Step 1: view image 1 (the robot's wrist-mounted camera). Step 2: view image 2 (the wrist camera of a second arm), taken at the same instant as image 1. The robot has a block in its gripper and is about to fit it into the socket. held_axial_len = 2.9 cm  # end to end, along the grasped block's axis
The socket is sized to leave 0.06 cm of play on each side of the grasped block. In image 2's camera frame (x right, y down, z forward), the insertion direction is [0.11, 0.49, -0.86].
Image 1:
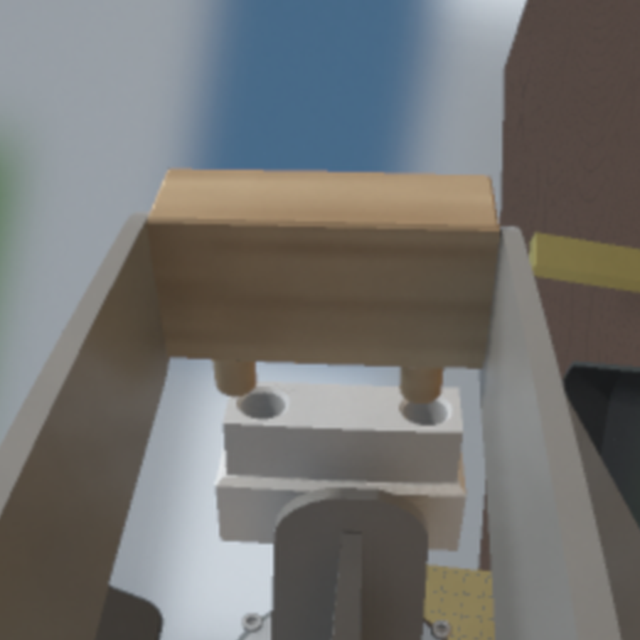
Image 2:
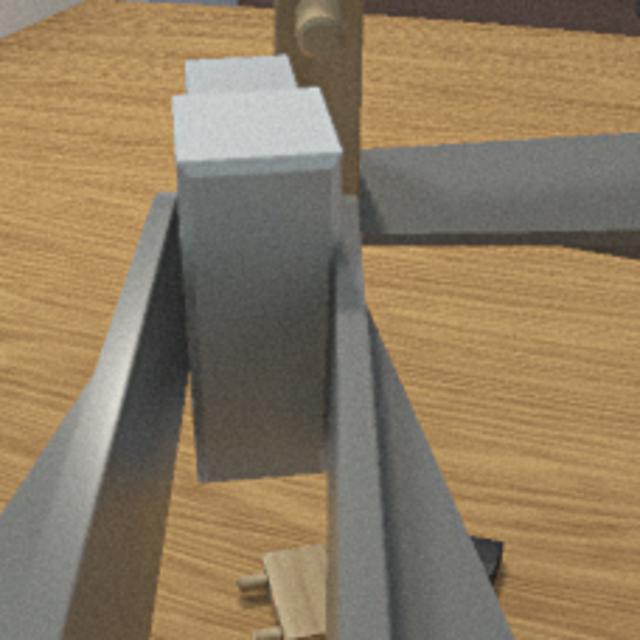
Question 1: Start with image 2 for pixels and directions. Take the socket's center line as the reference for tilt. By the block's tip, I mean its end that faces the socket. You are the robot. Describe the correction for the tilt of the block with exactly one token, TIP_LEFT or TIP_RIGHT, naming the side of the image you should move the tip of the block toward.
TIP_RIGHT
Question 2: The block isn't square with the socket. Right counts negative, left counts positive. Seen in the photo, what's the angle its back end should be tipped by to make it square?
7.2°
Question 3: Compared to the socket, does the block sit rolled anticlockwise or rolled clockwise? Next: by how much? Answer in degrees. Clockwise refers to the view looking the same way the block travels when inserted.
clockwise, 1.0°
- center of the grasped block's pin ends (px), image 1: [327, 389]
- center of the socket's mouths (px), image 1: [344, 406]
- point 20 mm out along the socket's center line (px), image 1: [347, 287]
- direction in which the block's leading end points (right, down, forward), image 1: [0.02, 0.83, 0.55]
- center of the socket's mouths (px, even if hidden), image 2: [239, 202]
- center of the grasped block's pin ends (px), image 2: [320, 132]
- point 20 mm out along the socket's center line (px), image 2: [225, 118]
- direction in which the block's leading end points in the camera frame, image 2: [-0.01, 0.51, -0.86]
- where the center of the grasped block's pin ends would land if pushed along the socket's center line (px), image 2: [337, 180]
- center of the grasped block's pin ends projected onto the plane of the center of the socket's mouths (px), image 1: [326, 454]
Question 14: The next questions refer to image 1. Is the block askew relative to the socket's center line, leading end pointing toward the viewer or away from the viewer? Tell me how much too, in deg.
away, 7.1°
